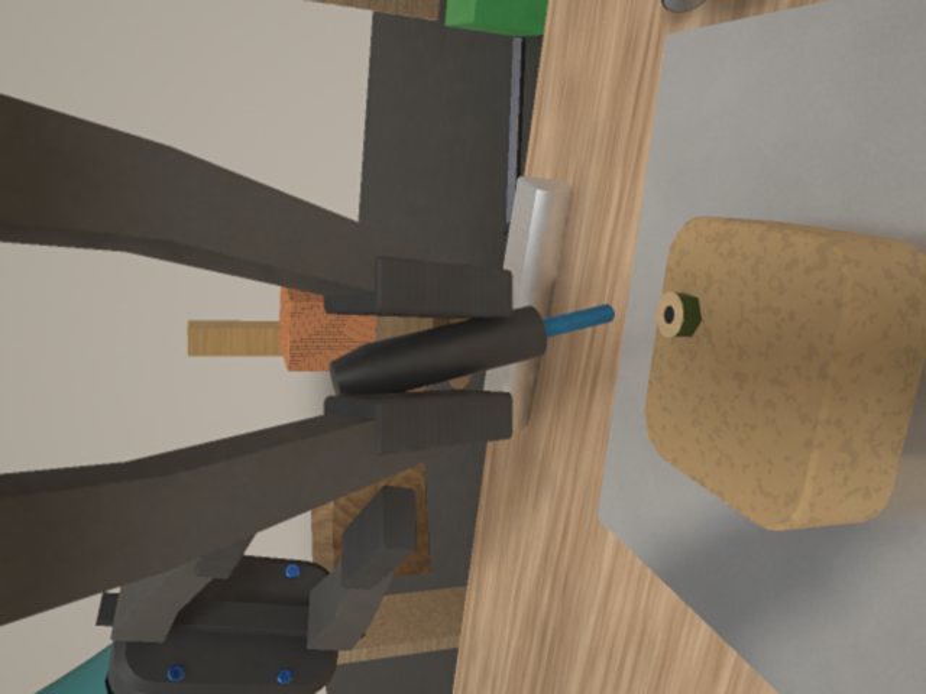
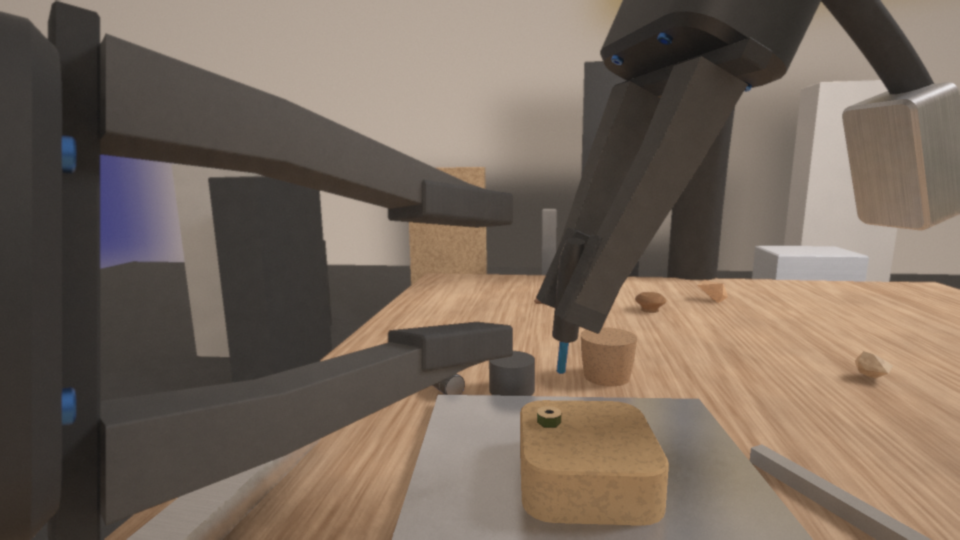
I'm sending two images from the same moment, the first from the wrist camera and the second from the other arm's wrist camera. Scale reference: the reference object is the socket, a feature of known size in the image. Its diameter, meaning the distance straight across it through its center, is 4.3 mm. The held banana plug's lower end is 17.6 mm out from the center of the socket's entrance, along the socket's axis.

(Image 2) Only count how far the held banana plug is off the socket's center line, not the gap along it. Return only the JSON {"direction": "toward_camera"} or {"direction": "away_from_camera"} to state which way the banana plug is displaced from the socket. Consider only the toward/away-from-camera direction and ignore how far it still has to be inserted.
{"direction": "away_from_camera"}
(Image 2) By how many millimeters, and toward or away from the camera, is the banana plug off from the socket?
1.7 mm away from the camera.
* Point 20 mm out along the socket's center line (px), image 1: (589, 313)
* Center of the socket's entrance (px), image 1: (669, 314)
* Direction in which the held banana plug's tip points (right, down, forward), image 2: [-0.03, 0.91, 0.41]
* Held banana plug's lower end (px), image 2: (560, 372)
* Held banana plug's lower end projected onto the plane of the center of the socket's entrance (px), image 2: (560, 410)
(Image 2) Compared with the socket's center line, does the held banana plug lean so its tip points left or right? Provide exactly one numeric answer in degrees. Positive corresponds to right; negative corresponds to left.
-4
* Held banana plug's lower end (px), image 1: (611, 312)
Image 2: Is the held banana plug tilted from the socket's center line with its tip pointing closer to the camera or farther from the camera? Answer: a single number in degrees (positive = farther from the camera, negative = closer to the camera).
12
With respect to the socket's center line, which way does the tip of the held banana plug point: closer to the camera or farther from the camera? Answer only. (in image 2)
Farther
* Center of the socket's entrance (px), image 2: (549, 411)
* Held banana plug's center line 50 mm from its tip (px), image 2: (573, 264)
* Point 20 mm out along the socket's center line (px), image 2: (549, 367)
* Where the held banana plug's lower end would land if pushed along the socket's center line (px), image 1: (682, 313)
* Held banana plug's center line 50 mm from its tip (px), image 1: (382, 368)
